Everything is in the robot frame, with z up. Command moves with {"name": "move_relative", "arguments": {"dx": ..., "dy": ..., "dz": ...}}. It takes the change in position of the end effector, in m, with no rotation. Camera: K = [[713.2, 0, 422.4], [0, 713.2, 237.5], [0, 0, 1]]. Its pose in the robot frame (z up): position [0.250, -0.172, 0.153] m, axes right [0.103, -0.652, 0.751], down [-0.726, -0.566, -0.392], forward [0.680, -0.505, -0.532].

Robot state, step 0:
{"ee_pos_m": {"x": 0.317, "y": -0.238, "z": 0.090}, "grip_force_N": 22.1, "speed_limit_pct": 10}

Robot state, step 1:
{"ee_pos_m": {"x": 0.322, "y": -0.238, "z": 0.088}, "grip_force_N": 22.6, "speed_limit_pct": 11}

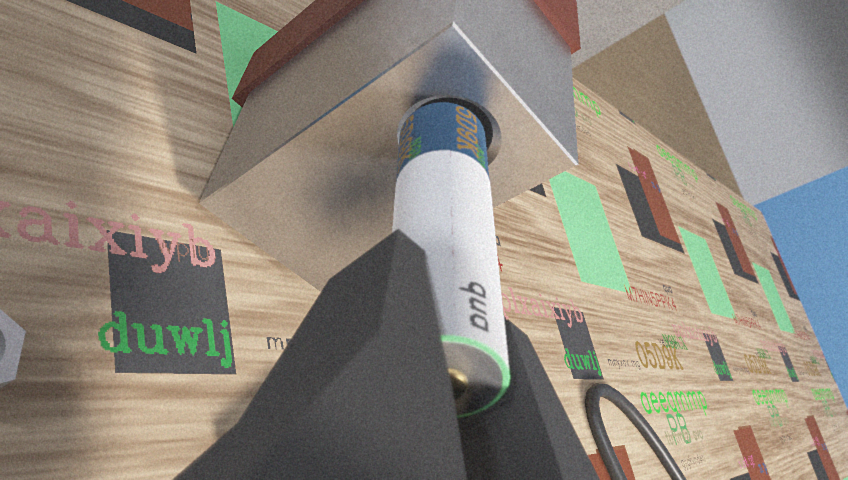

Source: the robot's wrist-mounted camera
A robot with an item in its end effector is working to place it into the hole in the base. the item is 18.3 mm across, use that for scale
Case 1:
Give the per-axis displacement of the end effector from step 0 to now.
{"x": 0.005, "y": 0.000, "z": -0.002}
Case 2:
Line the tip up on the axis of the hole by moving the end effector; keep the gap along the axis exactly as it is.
{"name": "move_relative", "arguments": {"dx": 0.000, "dy": -0.002, "dz": 0.000}}
